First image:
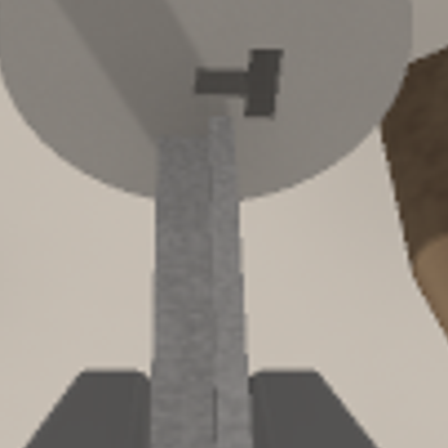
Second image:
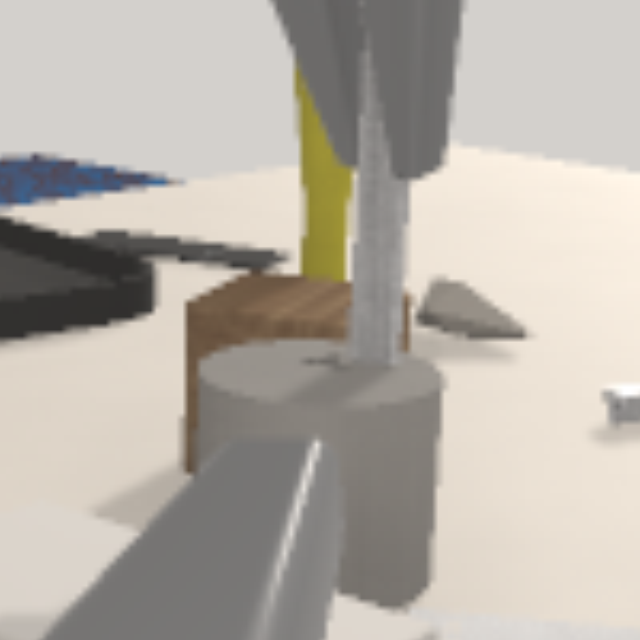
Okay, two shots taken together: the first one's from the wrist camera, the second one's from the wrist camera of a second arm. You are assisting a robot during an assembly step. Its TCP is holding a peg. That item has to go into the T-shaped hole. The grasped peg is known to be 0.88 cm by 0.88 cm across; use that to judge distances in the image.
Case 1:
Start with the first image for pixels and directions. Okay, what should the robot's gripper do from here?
Twist the peg 2° clockwise, as seen from its back end. Shift the peg 5.2 mm right and 8.2 mm toward the camera. Then guide it straight in.
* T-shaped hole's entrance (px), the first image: [236, 83]
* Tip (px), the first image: [194, 143]
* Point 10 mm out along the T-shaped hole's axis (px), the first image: [240, 136]
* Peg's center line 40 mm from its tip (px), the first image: [198, 412]
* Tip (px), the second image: [379, 361]
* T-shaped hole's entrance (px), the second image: [330, 362]
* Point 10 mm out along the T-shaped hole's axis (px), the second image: [333, 313]
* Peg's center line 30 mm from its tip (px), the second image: [387, 213]
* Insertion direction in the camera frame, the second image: [-0.08, 0.96, 0.25]
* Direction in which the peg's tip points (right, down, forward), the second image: [-0.08, 0.96, 0.25]
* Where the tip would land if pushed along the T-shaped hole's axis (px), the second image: [379, 362]
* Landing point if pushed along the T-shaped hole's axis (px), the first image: [194, 142]
